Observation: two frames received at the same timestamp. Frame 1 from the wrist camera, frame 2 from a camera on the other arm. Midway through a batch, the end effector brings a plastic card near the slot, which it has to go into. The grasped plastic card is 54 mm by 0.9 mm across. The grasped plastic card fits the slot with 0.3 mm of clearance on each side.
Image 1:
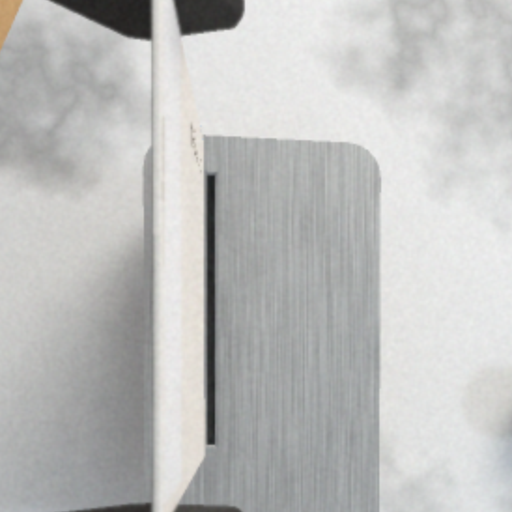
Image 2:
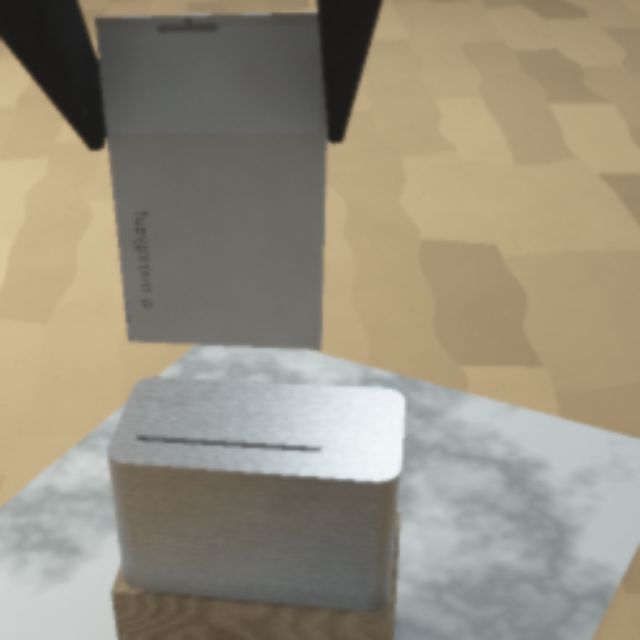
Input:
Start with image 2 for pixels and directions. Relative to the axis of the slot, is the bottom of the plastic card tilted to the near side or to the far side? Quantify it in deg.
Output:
0°
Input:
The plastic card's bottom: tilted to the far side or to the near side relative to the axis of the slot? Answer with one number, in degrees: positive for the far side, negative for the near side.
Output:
0
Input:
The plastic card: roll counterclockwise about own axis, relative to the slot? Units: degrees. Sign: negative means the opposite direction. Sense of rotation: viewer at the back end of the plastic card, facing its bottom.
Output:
0
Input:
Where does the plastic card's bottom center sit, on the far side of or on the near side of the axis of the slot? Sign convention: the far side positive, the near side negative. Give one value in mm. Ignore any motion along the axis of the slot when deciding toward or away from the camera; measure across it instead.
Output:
-0.2
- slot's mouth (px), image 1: [210, 310]
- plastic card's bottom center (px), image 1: [201, 299]
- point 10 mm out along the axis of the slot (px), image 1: [208, 307]
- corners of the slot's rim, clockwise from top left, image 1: [206, 177], [214, 178], [214, 441], [206, 441]
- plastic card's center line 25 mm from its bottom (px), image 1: [193, 289]
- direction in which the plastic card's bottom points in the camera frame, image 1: [-0.21, -0.04, 0.98]
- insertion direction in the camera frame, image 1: [-0.21, -0.04, 0.98]
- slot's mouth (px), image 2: [227, 443]
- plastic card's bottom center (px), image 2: [223, 345]
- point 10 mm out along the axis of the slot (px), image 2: [225, 415]
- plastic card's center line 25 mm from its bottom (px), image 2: [219, 262]
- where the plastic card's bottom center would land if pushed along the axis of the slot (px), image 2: [227, 444]
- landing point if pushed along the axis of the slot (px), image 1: [209, 310]
